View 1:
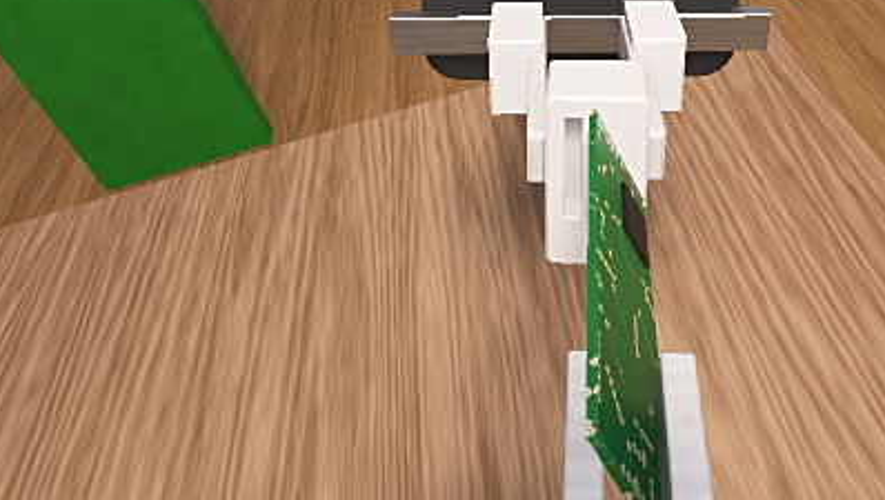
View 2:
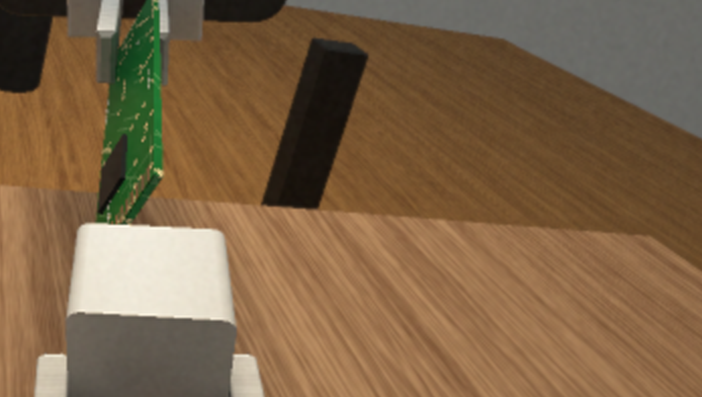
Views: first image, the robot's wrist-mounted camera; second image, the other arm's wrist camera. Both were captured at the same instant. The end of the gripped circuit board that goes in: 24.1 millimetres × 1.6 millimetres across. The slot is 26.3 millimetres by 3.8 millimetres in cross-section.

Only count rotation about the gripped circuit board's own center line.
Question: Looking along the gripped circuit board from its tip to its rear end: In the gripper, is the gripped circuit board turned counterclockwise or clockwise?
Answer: Clockwise

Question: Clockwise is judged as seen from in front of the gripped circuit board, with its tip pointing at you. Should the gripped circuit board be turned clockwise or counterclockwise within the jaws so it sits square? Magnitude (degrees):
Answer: Counterclockwise, 25.4°

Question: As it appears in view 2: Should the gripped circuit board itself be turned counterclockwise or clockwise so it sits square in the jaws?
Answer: Counterclockwise
